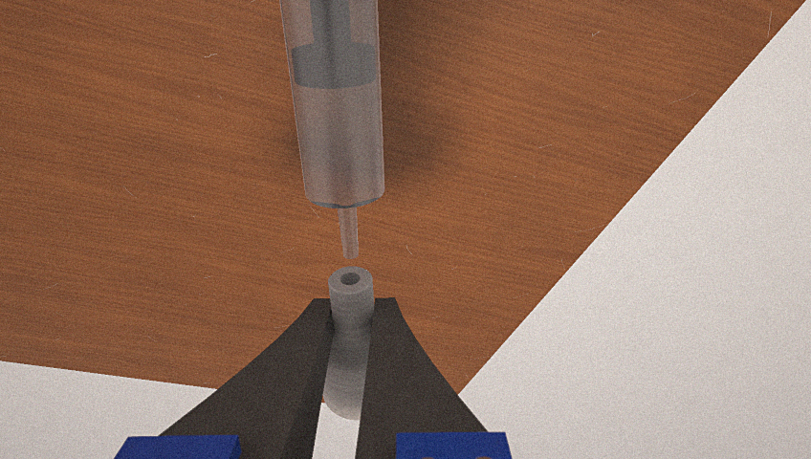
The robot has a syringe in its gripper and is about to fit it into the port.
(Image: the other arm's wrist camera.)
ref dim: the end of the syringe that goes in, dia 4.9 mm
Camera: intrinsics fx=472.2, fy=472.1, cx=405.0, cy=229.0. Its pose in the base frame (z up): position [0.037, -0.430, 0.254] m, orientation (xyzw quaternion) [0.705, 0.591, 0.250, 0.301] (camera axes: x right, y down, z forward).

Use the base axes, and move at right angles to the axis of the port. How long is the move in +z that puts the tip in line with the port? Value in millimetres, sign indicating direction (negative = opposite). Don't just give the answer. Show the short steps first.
Move right ≈ -0.8 mm, along [0.19, 0.97, -0.16]
Move away from the camera ≈ -2.9 mm, along [0.20, -0.20, -0.96]
z: -0.8 × -0.16 + -2.9 × -0.96 = 2.9 mm
Answer: 2.9
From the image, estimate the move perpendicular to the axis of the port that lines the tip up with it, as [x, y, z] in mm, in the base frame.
[-0.7, -0.2, 3.0]
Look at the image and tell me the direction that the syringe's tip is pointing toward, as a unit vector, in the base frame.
[0.95, -0.16, 0.27]
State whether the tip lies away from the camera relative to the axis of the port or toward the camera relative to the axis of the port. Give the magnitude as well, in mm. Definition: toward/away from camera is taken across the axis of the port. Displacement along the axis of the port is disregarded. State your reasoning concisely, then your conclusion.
Tip at [350, 254], port at [350, 278]
Gap along the axis ≈ 5.4 mm
Pushed straight in, it lands at [352, 271]
Its miss has a component of 6.9 px away from the camera
Scale that way ≈ 2.35 px/mm
Offset = 6.9 / 2.35 = 2.9 mm
Answer: away, 2.9 mm
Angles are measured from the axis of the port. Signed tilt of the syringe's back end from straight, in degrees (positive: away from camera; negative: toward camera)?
+2°
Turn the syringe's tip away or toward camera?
away
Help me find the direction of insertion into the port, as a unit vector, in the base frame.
[0.96, -0.16, 0.23]
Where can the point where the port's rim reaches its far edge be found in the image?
[349, 272]
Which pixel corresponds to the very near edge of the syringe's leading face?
[351, 259]
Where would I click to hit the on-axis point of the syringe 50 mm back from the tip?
[333, 52]
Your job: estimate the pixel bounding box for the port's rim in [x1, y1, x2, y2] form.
[340, 272, 360, 285]
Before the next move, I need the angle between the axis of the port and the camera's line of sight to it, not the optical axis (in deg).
52 degrees
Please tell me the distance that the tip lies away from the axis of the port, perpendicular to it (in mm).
3.1 mm
